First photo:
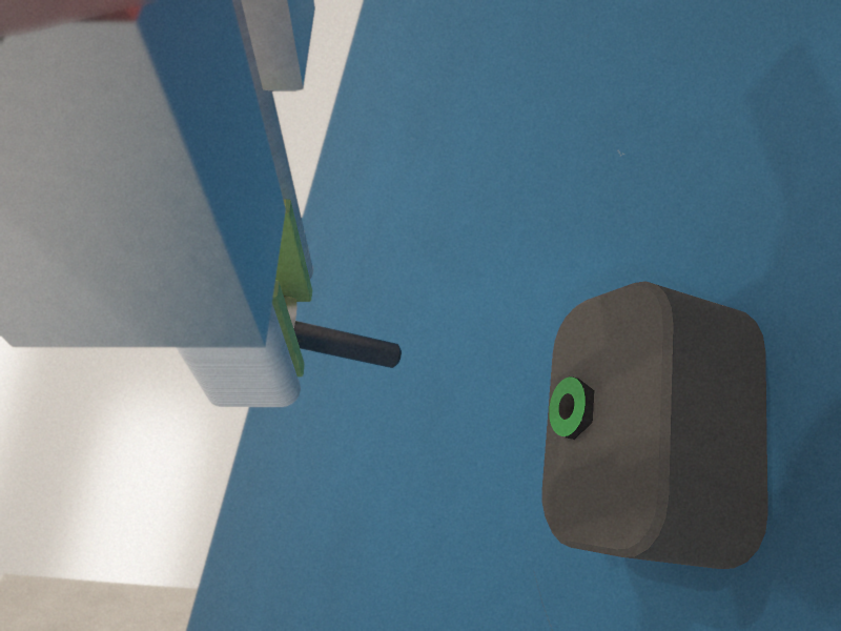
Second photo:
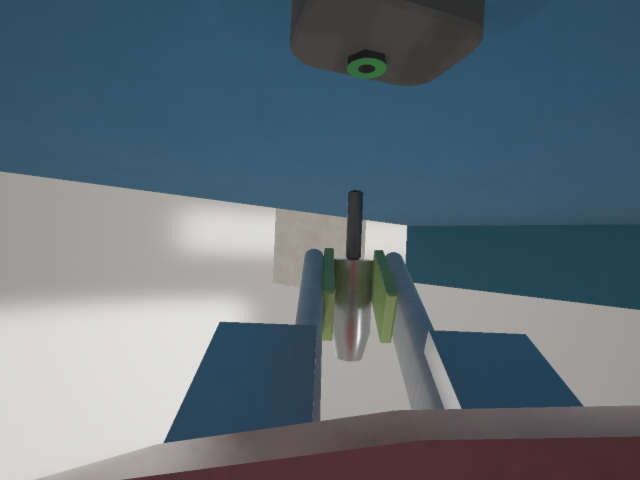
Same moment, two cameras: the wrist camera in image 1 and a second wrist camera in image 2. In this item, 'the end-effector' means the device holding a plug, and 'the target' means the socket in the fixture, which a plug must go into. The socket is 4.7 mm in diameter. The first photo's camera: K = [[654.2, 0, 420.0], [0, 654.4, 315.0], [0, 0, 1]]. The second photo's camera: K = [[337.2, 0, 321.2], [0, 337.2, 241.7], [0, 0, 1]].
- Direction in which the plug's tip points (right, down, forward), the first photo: [0.91, 0.22, 0.35]
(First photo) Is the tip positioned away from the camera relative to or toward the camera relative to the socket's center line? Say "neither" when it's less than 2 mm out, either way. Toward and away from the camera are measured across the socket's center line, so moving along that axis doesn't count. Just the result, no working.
neither
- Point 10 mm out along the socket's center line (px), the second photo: (365, 106)
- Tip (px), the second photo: (355, 191)
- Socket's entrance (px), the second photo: (366, 68)
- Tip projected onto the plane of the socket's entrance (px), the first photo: (569, 394)
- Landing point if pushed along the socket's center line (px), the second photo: (360, 65)
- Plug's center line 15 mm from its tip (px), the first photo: (306, 336)
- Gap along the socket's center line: 33.0 mm
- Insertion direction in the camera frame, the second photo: [0.04, -1.00, 0.01]
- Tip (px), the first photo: (398, 356)
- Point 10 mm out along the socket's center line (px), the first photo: (518, 396)
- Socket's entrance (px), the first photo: (566, 406)
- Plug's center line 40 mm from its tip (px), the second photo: (349, 343)
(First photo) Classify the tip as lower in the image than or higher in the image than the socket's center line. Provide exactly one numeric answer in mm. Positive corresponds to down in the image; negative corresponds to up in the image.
-2.1
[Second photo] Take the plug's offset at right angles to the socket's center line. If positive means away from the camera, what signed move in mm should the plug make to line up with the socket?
+1.5 mm
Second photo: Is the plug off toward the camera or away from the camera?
toward the camera
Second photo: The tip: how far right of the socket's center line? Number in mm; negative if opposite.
-1.5
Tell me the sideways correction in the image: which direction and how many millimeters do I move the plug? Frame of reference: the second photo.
Right, 1.5 mm
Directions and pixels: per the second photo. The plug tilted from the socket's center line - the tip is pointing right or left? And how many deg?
0°
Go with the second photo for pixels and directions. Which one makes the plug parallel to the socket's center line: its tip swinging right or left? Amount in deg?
0°
